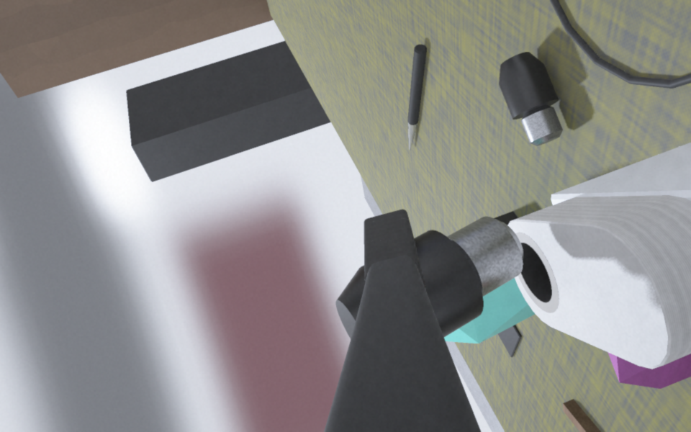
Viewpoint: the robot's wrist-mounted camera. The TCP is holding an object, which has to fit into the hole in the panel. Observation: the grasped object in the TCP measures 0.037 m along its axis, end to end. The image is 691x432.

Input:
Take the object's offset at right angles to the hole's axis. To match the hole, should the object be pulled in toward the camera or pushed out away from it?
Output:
Pushed out

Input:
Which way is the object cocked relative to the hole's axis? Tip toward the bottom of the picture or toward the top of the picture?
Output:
up

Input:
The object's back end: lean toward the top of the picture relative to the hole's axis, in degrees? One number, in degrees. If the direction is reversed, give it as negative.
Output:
-8

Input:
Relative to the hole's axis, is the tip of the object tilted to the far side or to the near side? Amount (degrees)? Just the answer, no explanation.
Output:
8° to the far side

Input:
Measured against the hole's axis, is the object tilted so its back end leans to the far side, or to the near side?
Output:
near side
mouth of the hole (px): (533, 272)
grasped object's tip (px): (506, 242)
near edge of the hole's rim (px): (546, 268)
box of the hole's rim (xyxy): [516, 242, 552, 302]
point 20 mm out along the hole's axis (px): (451, 304)
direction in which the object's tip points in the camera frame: [0.86, -0.43, 0.29]
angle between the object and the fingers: 65°
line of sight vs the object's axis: 61°
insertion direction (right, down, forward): [0.93, -0.34, 0.13]
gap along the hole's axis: 7 mm
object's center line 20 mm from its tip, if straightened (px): (416, 276)
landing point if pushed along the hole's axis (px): (538, 230)
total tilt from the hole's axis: 11°
